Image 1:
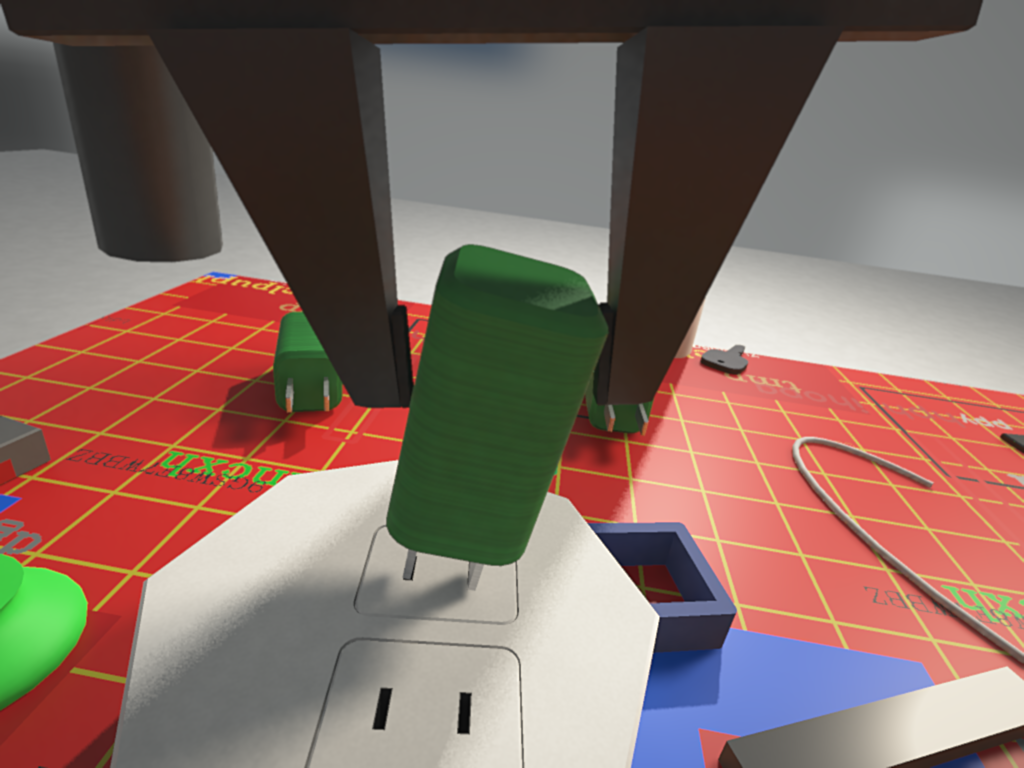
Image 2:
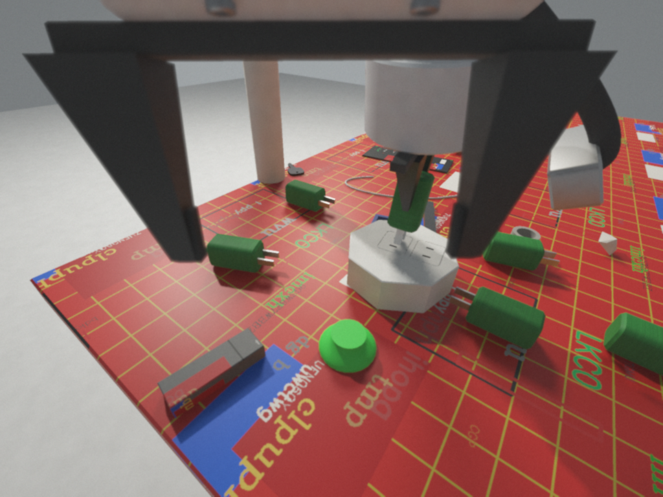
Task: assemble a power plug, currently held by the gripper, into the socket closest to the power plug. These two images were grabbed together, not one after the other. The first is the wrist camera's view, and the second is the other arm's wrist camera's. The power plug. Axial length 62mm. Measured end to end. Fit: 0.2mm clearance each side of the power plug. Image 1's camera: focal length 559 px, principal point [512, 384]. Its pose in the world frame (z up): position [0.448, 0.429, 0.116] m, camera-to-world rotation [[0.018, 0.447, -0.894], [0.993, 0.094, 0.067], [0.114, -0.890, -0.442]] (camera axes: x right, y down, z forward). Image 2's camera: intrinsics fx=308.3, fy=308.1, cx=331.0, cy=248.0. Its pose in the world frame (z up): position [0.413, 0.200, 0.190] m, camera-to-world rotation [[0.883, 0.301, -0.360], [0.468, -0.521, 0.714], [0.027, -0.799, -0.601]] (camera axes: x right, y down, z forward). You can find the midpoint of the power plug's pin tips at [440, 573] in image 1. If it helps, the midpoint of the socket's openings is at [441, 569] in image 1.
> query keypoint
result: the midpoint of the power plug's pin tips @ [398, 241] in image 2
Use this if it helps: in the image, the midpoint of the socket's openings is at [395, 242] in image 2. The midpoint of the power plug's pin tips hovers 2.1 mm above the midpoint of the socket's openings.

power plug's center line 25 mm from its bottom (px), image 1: [468, 474]
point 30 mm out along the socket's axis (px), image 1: [451, 445]
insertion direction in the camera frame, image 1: [-0.11, 0.89, 0.44]
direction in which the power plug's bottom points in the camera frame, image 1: [-0.26, 0.85, 0.46]
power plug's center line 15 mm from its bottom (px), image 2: [403, 226]
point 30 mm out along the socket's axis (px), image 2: [400, 213]
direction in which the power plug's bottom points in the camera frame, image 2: [-0.13, 0.86, 0.50]
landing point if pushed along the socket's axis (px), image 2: [398, 243]
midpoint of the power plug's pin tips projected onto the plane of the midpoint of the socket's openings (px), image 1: [439, 580]
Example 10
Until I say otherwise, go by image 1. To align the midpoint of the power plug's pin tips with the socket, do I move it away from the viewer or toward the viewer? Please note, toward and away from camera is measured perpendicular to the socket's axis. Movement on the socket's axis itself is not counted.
away
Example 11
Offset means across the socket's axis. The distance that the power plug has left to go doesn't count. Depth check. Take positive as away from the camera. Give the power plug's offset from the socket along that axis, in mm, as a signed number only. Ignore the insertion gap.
-2.9
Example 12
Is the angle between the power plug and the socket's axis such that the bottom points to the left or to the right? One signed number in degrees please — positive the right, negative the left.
-8
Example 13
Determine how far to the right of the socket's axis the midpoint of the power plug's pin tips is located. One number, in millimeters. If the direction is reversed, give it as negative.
-0.2
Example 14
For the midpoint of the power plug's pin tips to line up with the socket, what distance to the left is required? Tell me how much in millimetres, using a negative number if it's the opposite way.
-0.2
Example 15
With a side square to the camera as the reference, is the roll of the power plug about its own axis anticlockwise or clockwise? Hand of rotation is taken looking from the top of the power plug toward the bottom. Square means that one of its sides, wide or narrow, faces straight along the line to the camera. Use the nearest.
anticlockwise
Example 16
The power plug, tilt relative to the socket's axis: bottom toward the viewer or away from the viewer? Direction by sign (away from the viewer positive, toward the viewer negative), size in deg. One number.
2
